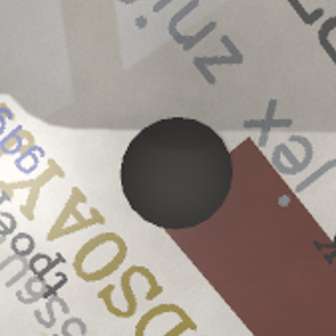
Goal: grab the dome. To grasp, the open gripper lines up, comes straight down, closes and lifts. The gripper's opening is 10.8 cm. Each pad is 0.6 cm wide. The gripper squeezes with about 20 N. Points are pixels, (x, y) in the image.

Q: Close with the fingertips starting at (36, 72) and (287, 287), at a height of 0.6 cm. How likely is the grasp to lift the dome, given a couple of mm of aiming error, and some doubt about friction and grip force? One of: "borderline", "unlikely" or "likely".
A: borderline
